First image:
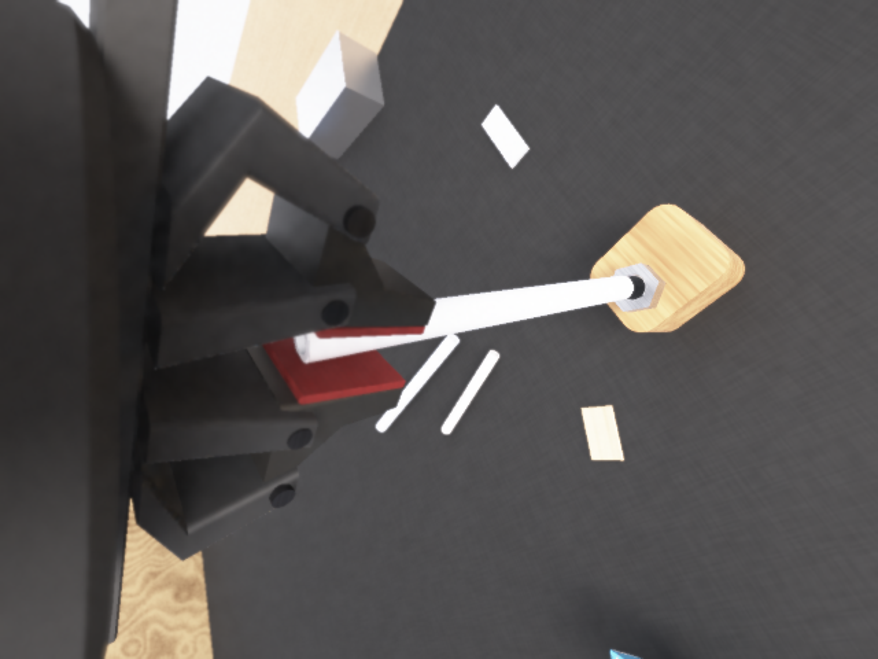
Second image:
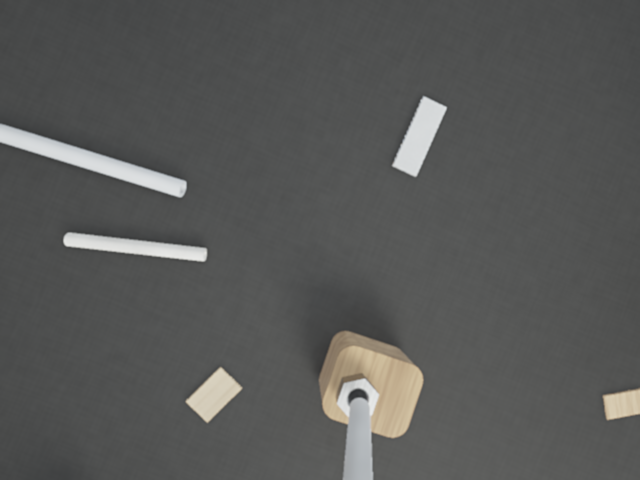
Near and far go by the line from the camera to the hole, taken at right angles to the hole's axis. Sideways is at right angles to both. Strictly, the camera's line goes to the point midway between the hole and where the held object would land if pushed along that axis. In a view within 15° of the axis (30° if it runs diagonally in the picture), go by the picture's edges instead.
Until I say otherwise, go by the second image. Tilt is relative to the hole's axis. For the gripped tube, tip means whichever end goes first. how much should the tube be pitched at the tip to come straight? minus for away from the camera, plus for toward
+4.2°

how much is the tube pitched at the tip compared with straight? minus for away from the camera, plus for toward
-4.2°

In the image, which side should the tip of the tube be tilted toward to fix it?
Left

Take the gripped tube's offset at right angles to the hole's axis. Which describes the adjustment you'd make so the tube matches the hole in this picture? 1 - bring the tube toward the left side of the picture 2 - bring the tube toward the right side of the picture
2

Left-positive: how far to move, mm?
-0.8 mm
